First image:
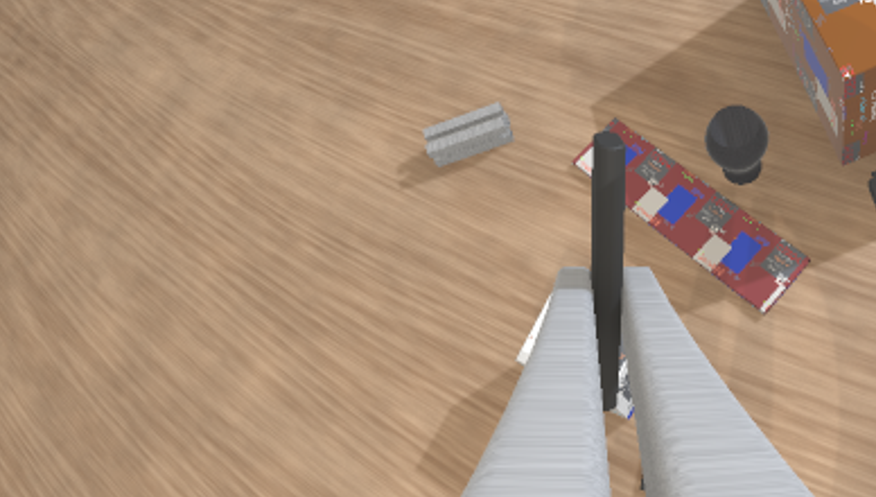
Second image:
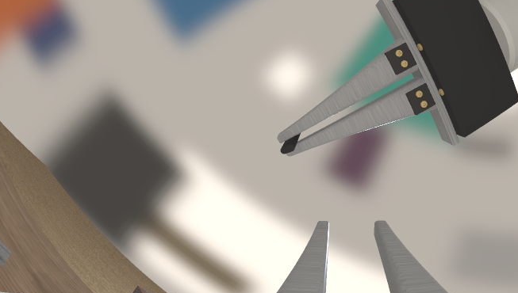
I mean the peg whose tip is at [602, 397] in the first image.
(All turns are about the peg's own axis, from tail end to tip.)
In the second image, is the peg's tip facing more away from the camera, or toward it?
Toward
